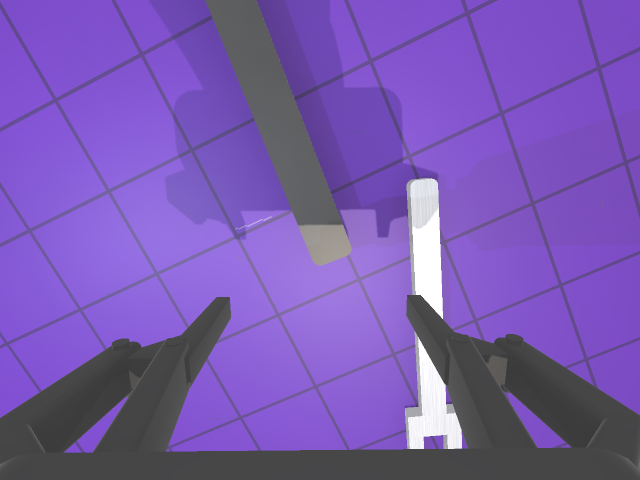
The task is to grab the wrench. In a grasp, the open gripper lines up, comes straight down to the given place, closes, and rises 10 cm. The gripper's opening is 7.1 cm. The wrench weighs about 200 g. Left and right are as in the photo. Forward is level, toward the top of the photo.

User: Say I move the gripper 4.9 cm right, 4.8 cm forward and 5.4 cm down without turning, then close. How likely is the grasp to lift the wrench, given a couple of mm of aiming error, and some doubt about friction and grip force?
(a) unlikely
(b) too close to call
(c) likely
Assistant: a
